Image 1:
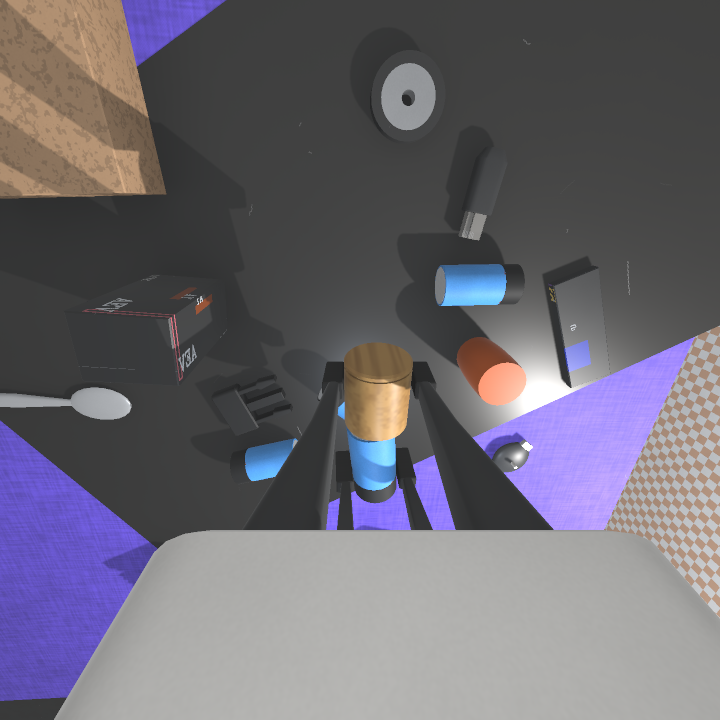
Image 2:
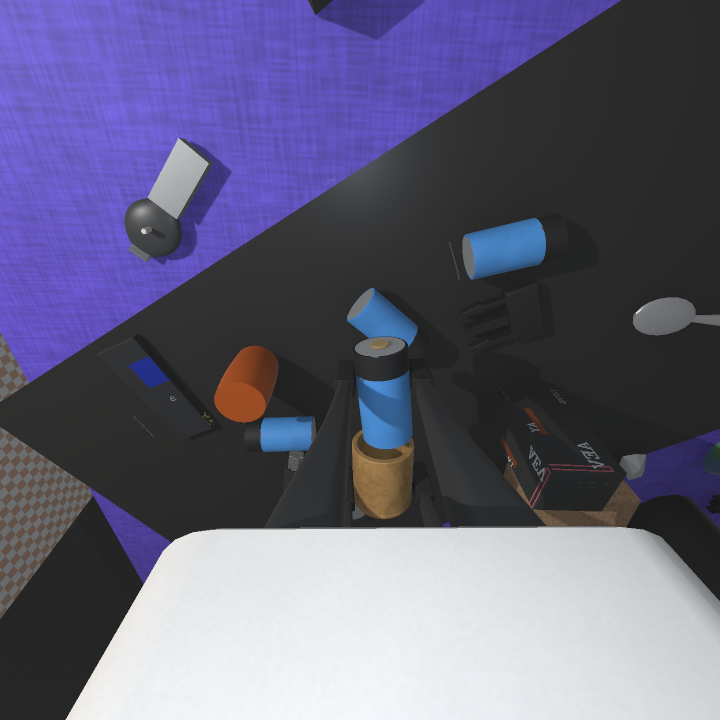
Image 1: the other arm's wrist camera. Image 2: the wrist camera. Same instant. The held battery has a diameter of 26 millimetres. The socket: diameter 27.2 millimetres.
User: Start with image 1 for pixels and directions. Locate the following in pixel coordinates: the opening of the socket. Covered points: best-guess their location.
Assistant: (375, 419)
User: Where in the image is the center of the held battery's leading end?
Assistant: (370, 424)
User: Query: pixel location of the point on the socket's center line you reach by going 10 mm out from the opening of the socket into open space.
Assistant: (375, 433)
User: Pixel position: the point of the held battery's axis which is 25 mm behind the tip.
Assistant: (373, 456)
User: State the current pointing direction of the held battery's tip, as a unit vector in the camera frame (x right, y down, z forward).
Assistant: [-0.08, -0.84, -0.53]
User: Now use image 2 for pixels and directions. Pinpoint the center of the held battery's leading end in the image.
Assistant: (387, 433)
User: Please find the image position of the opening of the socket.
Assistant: (382, 442)
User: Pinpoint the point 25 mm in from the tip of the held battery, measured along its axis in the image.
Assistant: (384, 392)
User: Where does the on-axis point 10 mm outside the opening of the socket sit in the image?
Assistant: (383, 426)
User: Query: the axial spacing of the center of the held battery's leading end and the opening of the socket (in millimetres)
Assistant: 4.6
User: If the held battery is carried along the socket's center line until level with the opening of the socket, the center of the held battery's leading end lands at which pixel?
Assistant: (387, 440)
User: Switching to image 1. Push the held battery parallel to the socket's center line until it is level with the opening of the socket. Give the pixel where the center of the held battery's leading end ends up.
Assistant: (370, 418)
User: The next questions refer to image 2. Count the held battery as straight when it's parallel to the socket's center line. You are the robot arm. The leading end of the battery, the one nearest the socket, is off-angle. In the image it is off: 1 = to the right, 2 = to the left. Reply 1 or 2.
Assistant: 1
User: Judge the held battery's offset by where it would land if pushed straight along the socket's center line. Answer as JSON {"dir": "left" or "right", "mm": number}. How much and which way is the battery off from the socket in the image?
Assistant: {"dir": "right", "mm": 2.5}
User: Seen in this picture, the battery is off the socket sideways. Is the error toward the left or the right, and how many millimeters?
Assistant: Toward the right, 2.5 mm
